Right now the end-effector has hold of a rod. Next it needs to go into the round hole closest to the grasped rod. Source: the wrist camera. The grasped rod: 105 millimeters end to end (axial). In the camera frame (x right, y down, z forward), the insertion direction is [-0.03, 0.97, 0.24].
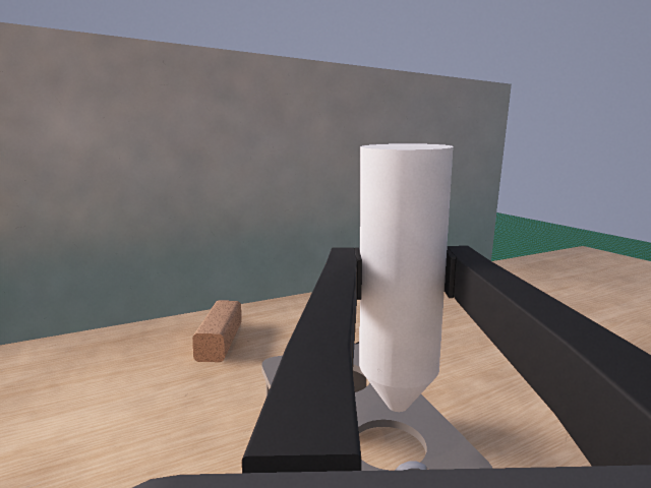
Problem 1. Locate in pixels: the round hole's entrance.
[388, 442]
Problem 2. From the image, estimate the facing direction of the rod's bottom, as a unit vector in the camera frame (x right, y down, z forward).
[0.01, 0.96, 0.28]
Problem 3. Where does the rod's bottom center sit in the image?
[397, 405]
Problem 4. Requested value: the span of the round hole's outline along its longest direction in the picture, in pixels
76 px
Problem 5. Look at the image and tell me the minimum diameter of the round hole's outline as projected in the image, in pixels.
49 px
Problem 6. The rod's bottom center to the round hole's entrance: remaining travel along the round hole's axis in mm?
20.7 mm
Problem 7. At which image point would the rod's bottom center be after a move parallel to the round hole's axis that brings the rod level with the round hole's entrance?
[394, 448]
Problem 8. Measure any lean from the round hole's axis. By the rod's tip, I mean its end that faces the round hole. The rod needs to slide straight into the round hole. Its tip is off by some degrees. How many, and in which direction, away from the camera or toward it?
3 degrees, away from the camera.
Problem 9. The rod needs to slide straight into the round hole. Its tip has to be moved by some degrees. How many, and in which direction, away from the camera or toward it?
3 degrees, toward the camera.
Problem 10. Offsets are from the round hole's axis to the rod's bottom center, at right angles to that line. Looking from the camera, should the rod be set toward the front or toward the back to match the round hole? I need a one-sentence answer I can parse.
It should be set toward the back.
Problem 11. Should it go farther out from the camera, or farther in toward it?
Farther out from the camera, 3.2 mm.
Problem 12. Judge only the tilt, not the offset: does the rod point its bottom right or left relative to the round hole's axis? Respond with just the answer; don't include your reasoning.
Right
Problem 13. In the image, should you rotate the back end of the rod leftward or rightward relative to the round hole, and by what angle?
Rightward, 2°
